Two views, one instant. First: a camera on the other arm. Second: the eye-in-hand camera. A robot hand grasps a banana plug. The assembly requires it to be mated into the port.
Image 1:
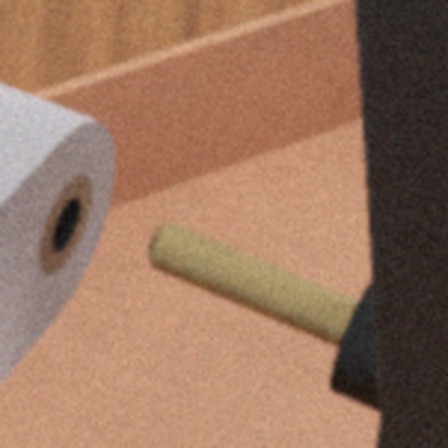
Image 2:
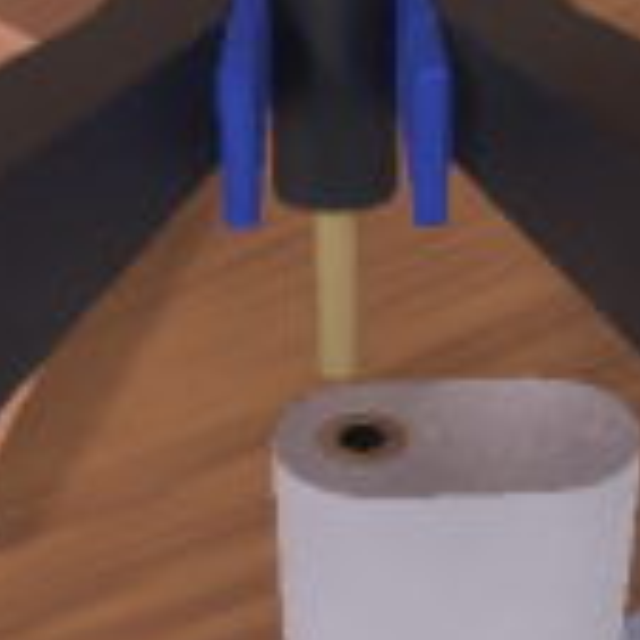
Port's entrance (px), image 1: [65, 225]
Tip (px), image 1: [155, 242]
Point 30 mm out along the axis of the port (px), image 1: [408, 363]
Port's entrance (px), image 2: [362, 438]
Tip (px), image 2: [339, 372]
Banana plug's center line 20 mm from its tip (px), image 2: [335, 166]
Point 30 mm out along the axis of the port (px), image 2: [357, 138]
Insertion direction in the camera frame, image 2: [0.01, 0.94, 0.34]
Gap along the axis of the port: 7 mm
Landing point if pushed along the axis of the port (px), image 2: [340, 438]
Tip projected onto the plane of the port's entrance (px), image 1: [77, 211]

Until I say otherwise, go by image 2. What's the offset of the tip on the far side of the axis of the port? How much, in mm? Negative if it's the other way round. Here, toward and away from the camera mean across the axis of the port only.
0

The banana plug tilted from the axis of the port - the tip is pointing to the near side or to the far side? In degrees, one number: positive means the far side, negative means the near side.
-1.5

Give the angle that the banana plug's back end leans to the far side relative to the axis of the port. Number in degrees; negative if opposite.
1.5

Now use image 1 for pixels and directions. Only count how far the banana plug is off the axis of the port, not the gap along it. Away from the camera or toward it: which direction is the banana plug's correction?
Toward the camera.

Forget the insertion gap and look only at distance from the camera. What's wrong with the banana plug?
Too far from the camera.
